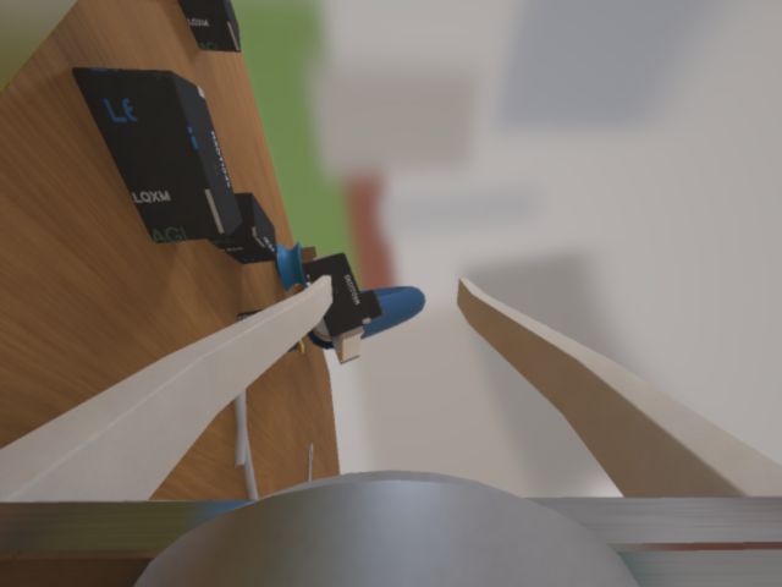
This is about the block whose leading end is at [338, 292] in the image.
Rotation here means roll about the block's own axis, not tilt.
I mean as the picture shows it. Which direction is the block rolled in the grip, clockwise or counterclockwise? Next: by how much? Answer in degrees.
0.0 degrees
